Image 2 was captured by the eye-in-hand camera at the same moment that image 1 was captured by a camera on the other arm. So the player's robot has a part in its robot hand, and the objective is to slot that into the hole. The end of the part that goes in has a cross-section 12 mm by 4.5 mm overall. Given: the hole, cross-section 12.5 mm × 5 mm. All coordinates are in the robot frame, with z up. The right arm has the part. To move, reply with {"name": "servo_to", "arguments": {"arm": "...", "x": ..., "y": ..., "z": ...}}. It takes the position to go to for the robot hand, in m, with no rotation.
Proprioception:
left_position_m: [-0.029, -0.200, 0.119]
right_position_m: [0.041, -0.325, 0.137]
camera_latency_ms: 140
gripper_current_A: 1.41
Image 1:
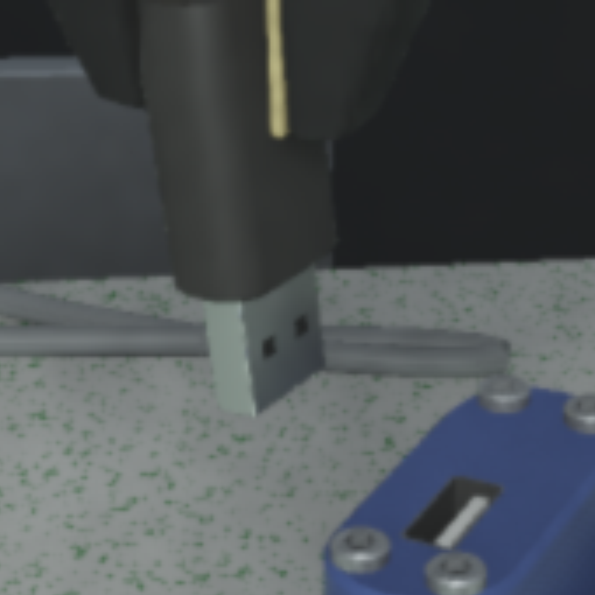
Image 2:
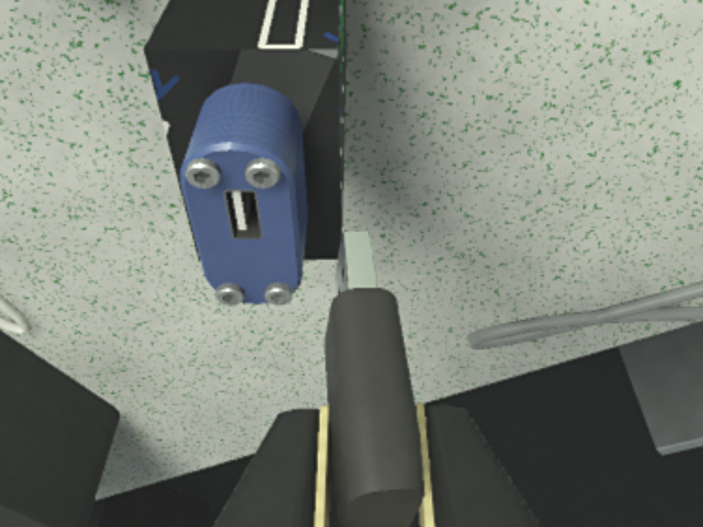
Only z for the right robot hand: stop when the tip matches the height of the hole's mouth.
{"name": "servo_to", "arguments": {"arm": "right", "x": 0.041, "y": -0.325, "z": 0.128}}
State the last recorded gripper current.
1.41 A
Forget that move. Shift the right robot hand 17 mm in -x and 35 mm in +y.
{"name": "servo_to", "arguments": {"arm": "right", "x": 0.024, "y": -0.290, "z": 0.137}}
